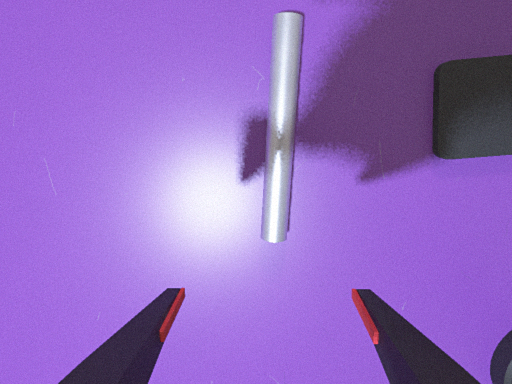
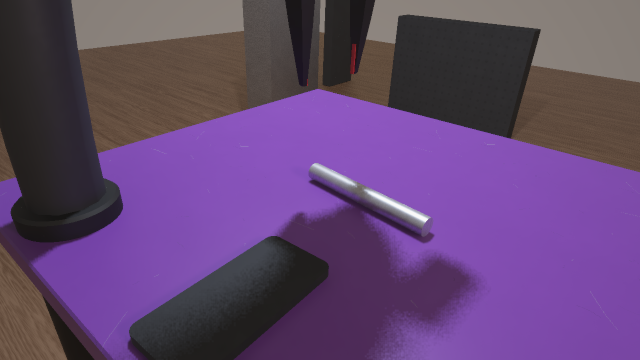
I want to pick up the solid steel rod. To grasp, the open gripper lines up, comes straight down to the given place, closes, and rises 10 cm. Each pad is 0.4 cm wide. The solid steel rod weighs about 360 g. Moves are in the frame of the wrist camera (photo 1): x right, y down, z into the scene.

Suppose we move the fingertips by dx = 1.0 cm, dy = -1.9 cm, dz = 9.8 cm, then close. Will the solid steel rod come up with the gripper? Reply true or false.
false

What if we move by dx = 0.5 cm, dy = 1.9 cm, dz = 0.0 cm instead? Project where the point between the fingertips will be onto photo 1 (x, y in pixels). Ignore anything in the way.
[278, 336]
